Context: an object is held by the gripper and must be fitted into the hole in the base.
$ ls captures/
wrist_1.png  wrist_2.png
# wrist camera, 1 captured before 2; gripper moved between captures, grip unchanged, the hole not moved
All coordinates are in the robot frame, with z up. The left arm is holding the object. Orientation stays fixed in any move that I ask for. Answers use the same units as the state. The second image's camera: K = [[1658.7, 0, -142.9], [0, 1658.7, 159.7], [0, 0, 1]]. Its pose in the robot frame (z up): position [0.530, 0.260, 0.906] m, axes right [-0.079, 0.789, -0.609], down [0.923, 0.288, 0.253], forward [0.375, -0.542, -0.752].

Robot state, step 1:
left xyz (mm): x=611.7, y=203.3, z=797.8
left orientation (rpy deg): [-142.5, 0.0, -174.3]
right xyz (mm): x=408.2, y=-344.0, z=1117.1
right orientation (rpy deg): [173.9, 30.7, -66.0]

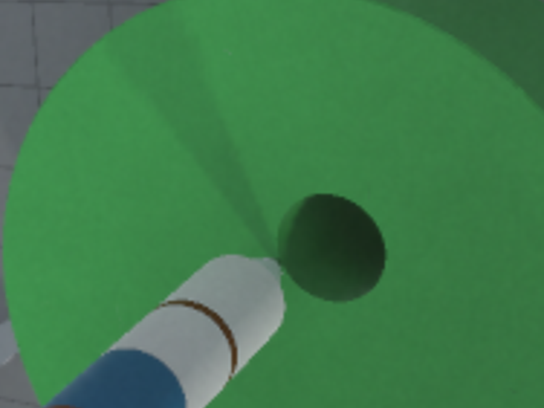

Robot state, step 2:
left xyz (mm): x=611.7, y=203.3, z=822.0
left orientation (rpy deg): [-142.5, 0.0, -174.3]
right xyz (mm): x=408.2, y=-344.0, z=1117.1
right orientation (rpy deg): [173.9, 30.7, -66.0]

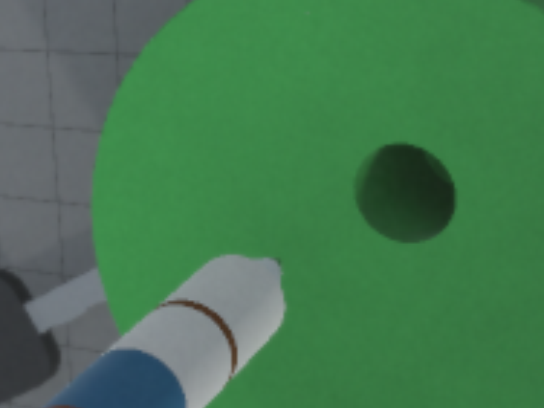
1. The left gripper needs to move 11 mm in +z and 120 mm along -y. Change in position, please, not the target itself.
x=0.0, y=-120.0, z=11.0
